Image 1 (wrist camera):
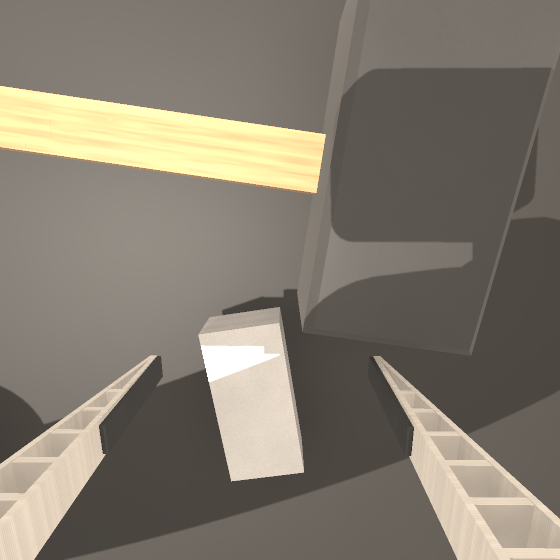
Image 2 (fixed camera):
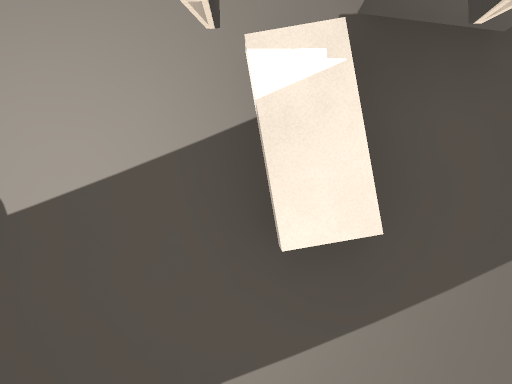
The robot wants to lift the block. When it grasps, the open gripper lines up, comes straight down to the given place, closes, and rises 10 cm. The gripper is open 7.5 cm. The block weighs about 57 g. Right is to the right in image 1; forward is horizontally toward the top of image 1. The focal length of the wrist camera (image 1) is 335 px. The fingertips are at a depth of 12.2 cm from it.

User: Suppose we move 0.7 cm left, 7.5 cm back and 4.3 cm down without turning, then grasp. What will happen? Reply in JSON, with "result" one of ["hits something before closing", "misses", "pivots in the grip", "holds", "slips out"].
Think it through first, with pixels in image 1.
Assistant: Open fingertips: (187, 456) and (326, 457)
Their height above the table: 0.6 cm
Way in: clear.
The fingers overlap it by 1.7 cm from their tips.
They meet a corner or a slope.
That's too steep for friction to hold.
Answer: {"result": "slips out"}
